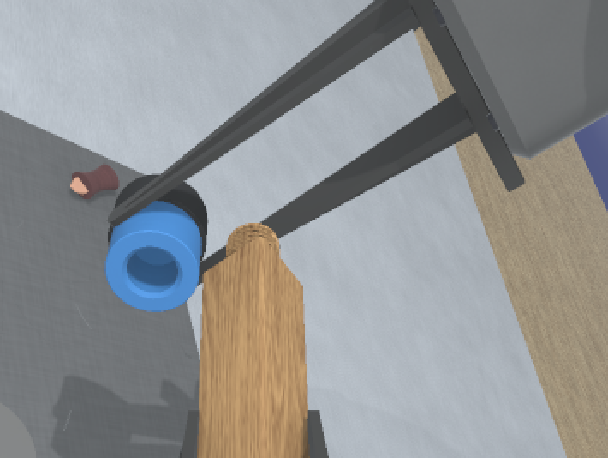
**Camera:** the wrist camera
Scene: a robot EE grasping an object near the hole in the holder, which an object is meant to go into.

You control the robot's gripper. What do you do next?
Move the object 30.4 mm to the left and 26.3 mm further from the camera. Then push it straight in.

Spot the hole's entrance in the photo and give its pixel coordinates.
(151, 273)

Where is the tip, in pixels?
(253, 246)

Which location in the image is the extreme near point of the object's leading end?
(256, 223)

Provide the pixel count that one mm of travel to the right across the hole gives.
3.0

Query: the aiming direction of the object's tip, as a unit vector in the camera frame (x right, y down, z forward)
[0.01, -0.68, 0.73]

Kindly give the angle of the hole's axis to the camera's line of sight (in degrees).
32

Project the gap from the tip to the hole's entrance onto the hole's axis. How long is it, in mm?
22.1 mm

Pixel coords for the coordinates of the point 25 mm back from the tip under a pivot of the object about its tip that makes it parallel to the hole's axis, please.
(253, 293)

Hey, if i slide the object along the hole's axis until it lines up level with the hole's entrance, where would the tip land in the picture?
(252, 209)
